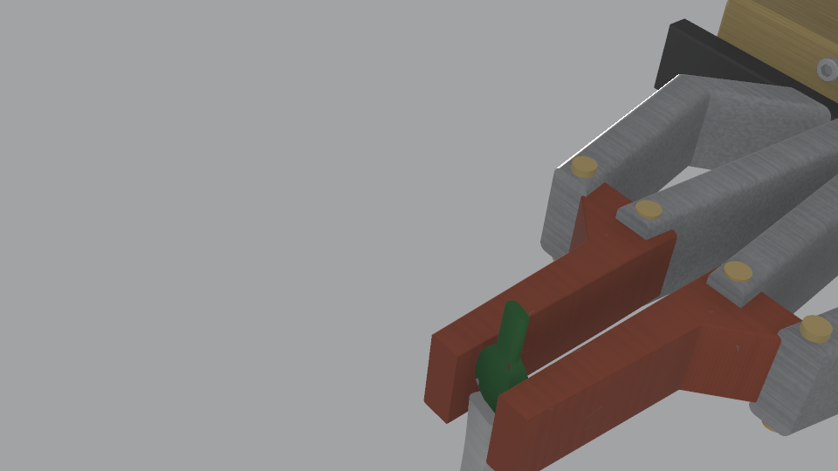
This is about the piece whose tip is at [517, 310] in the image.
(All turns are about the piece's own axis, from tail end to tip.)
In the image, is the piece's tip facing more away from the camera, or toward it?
Toward

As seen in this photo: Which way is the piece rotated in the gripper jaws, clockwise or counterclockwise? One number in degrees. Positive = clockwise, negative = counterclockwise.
12

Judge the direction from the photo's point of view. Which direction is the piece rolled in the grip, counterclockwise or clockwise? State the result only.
Clockwise

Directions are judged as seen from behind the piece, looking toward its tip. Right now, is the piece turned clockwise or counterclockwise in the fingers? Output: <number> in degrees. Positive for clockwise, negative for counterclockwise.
-12
